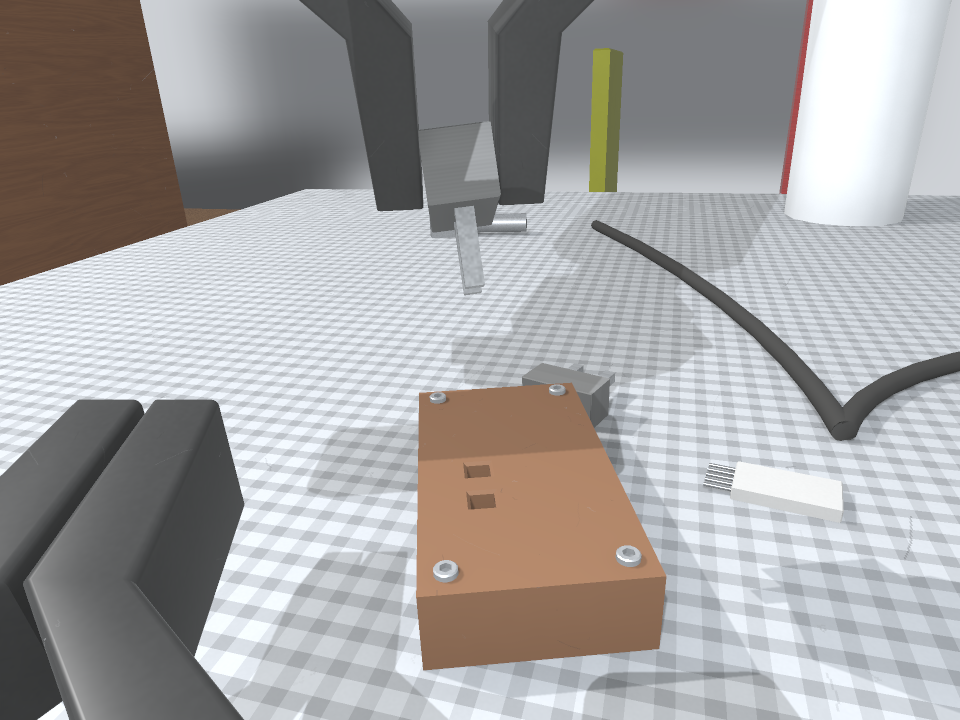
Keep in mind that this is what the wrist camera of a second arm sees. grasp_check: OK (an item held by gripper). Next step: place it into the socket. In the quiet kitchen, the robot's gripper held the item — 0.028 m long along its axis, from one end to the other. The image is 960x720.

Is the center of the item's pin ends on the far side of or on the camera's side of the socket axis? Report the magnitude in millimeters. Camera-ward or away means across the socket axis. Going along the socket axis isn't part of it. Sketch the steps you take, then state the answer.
Lower end at (473, 290), socket at (480, 483)
Gap along the axis ≈ 46.8 mm
Pushed straight in, it lands at (481, 491)
Its miss has a component of 8.2 px towards the camera
Scale that way ≈ 2.55 px/mm
Offset = 8.2 / 2.55 = 3.2 mm
=> Camera's side, 3.2 mm

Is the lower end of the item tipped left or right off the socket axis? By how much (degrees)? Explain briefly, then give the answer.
Lower end at (473, 290)
20 mm back along its center line: (459, 188)
If it were straight, that would be at (469, 185)
The difference has a component of 10.7 px left
At about 5.3 px/mm, that's 10.7 / 5.3 = 2.0 mm
Its tail end leans asin(2.0 / 20) = 6° that way, so its lower end points right
=> Right, 6°

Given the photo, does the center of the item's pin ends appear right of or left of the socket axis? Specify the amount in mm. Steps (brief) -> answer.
Lower end at (473, 290), socket at (480, 483)
Gap along the axis ≈ 46.8 mm
Pushed straight in, it lands at (481, 491)
Its miss has a component of 1.0 px right
Scale that way ≈ 4.44 px/mm
Offset = 1.0 / 4.44 = 0.2 mm
=> Right, 0.2 mm

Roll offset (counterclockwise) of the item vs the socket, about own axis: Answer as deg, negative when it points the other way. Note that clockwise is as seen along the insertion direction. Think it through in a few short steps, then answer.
Across its lower end, its midline runs from (464, 291) to (482, 289)
Matched to the socket, that would run from (464, 291) to (482, 289)
So it's rolled about 0°
=> 0

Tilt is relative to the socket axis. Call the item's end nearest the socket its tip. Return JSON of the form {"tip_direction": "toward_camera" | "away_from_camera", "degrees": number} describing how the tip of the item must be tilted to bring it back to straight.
{"tip_direction": "away_from_camera", "degrees": 23}
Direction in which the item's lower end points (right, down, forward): [0.14, 0.99, 0.01]
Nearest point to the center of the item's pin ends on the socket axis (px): (472, 285)
